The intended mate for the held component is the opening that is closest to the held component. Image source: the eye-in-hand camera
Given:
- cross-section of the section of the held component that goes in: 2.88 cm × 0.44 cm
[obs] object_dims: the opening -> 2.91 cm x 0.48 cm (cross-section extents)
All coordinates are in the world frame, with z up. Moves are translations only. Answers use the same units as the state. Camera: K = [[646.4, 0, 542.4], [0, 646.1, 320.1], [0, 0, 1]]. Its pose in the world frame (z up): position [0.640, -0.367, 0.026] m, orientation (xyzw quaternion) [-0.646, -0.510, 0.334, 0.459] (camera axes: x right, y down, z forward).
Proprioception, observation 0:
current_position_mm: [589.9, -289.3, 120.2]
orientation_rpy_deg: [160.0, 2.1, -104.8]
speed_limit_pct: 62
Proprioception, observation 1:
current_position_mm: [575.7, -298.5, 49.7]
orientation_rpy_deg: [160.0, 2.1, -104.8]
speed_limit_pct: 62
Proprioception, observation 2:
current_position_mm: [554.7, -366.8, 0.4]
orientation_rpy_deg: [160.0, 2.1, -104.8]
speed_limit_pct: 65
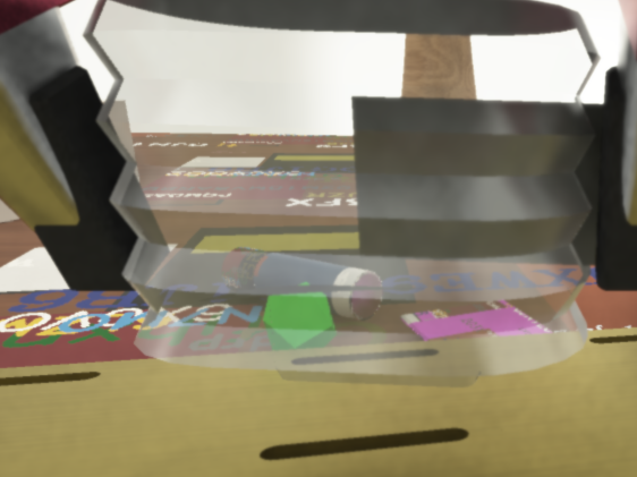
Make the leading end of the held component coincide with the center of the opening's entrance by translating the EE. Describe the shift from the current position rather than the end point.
[1.1, -2.0, -9.6]

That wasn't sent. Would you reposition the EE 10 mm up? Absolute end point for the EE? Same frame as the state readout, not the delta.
[554.7, -366.8, 10.4]

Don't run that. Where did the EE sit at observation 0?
[589.9, -289.3, 120.2]
